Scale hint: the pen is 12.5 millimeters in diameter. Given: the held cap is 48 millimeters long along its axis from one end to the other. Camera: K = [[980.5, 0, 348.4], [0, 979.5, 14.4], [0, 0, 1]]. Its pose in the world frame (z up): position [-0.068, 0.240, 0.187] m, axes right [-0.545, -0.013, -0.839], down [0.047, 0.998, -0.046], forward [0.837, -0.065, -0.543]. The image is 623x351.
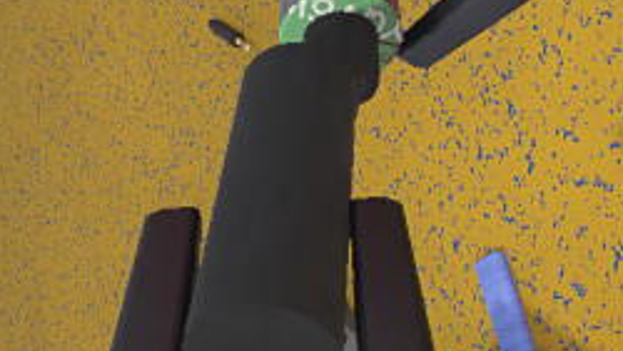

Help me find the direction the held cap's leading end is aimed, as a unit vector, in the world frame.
[0.67, -0.58, -0.47]
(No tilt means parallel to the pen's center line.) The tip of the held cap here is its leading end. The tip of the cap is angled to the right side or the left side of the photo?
It is angled to the right side.
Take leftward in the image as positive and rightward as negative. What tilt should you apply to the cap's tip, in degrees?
5°
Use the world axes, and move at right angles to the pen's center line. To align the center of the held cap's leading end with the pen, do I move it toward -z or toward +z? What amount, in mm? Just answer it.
-z, 8.2 mm
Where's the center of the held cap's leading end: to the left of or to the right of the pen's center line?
Left
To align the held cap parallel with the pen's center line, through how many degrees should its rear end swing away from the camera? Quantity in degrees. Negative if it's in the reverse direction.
8
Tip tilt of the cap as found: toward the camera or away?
As found, the tip is tilted 8° away from the camera.
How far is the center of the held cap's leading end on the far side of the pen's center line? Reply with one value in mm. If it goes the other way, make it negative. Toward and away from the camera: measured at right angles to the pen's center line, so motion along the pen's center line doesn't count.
-6.7
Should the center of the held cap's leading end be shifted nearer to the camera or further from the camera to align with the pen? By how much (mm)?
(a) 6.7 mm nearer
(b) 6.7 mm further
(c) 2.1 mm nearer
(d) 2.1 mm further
b
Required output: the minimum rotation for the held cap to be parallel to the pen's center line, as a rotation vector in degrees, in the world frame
[-7, -4, -5]
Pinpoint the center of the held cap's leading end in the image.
(299, 89)
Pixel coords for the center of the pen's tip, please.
(345, 113)
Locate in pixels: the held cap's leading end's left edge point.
(242, 88)
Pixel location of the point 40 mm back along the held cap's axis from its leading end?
(269, 303)
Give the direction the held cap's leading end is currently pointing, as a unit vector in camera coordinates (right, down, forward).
[0.04, -0.52, 0.85]
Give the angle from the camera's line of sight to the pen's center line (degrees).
45°
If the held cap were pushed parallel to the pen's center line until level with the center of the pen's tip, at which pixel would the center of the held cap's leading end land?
(299, 82)
